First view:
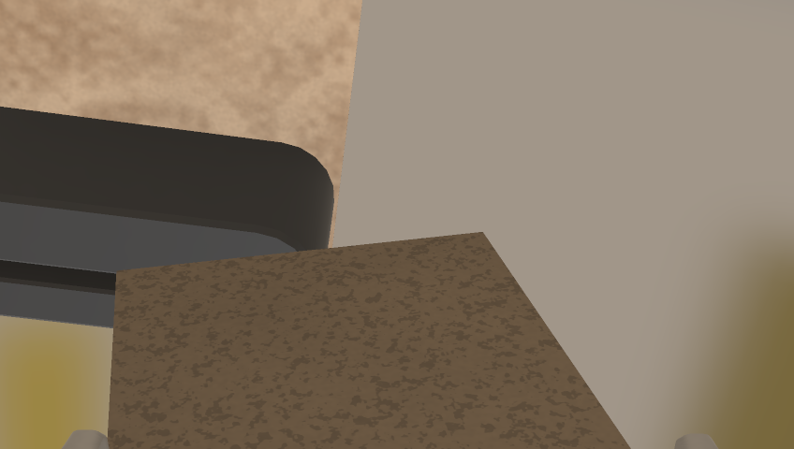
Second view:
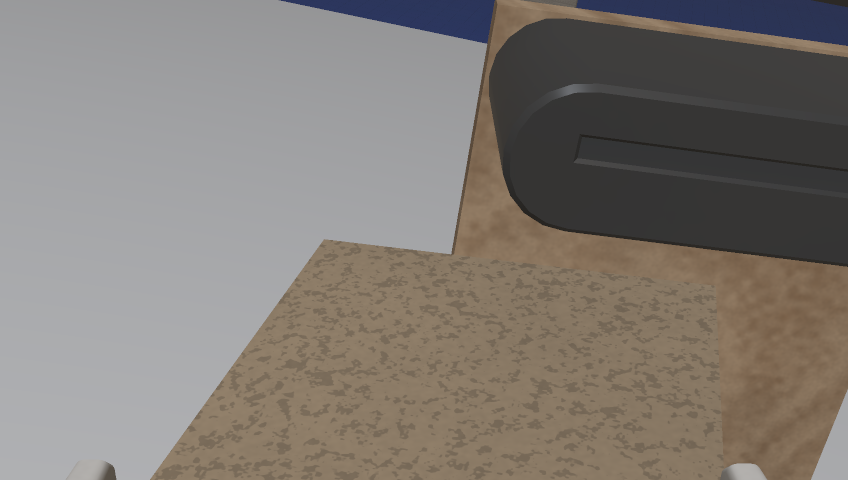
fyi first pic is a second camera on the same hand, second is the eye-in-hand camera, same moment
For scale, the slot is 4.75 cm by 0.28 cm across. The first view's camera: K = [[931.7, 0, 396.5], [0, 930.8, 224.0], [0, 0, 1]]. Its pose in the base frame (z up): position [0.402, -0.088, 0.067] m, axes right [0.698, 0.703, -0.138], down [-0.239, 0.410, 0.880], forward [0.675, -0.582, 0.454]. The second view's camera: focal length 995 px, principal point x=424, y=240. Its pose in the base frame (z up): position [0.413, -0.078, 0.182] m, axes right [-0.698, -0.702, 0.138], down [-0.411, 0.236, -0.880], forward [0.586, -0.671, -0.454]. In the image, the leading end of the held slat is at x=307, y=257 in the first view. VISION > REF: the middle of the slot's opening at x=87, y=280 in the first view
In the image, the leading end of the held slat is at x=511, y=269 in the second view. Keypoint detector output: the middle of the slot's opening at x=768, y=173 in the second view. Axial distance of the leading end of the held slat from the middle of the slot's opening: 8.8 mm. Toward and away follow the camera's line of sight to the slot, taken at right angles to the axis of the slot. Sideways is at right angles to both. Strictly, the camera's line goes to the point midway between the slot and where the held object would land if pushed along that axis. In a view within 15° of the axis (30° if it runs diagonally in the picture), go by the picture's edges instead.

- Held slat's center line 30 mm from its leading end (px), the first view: x=351, y=400
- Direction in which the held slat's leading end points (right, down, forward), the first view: [-0.23, -0.45, 0.86]
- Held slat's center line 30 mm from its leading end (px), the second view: x=461, y=418
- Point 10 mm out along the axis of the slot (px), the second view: x=795, y=208
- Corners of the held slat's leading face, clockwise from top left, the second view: x=324, y=238, x=715, y=284, x=712, y=302, x=325, y=255
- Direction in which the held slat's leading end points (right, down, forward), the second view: [0.23, -0.44, 0.87]
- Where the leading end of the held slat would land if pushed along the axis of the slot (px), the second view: x=506, y=235
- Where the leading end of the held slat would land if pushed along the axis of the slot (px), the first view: x=312, y=226
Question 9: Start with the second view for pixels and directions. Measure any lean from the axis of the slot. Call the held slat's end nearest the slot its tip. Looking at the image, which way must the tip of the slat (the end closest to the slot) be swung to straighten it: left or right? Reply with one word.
left
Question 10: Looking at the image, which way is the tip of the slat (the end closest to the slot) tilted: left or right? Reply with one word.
right
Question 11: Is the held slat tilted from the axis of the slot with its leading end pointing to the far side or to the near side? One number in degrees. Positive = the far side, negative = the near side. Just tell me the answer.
6.3
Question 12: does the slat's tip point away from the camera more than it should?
yes
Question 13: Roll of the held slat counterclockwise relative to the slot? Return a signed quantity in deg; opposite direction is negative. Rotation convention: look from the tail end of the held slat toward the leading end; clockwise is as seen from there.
7.4
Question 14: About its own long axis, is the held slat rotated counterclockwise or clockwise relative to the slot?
Counterclockwise
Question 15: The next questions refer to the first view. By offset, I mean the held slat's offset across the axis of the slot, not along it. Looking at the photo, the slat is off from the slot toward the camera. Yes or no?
Yes
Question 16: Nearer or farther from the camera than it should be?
nearer
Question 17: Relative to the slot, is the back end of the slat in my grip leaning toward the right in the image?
Yes
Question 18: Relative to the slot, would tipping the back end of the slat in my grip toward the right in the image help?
No
